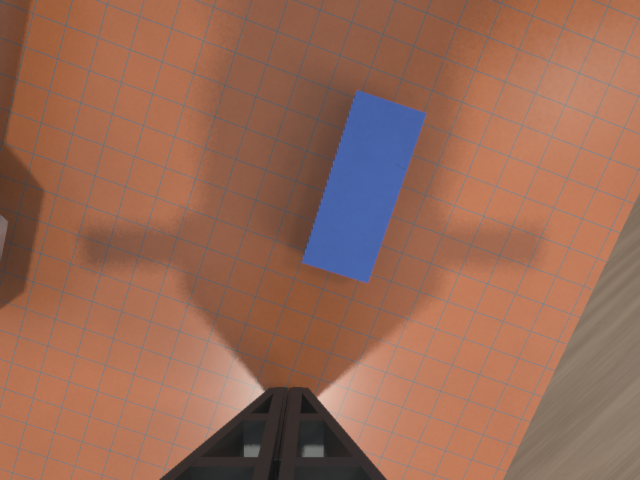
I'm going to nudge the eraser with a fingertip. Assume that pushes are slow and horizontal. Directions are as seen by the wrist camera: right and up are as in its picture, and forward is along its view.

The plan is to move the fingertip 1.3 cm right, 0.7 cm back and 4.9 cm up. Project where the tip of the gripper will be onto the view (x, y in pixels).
(331, 251)

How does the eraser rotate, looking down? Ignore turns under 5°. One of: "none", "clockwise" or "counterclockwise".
none

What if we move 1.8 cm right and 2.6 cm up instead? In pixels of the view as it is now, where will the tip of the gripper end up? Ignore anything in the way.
(347, 323)
